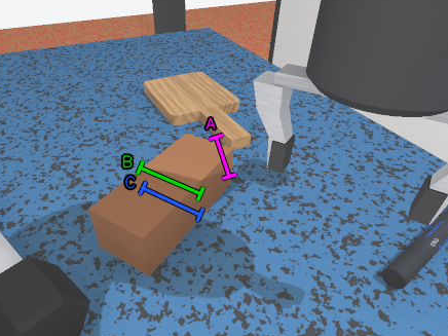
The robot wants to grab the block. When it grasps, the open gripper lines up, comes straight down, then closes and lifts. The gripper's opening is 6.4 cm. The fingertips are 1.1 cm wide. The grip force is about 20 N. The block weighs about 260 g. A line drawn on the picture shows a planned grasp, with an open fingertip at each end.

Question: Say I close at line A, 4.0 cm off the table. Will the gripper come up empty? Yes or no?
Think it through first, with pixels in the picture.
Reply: Open fingertips: [216, 137] and [229, 176]
Way in: clear.
The fingers overlap it by 0.3 cm from their tips.
They meet a corner or a slope.
That's too steep for friction to hold.
Answer: Yes
